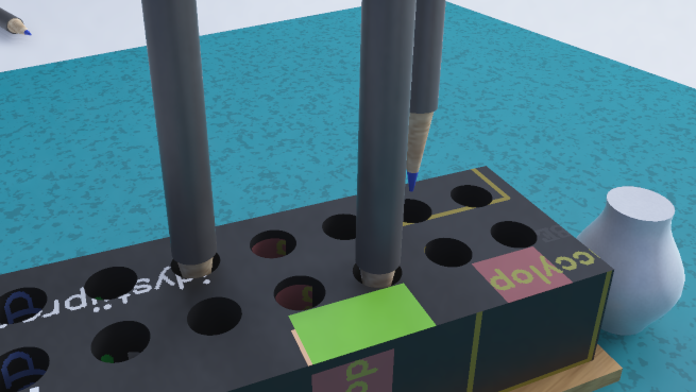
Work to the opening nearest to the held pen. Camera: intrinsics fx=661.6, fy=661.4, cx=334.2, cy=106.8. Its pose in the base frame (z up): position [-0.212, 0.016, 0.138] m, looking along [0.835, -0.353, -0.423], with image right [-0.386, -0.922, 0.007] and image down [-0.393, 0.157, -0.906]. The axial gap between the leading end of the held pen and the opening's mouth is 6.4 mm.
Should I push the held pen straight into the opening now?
No. Swing the held pen's back end 6° nearer to the camera, pivoting on its bottom. Then slide it straight in.

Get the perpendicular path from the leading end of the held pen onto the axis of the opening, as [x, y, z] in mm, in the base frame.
[-0.1, 0.0, 0.0]

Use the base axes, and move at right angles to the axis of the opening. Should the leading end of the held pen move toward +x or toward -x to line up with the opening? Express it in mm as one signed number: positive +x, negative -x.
-0.1

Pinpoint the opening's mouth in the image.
(410, 210)

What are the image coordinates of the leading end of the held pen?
(411, 190)

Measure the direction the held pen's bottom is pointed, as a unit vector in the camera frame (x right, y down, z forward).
[-0.02, 0.94, 0.33]

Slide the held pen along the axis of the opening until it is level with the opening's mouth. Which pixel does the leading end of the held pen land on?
(410, 210)

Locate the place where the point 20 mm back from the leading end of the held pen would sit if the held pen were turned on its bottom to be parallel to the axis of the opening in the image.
(415, 125)
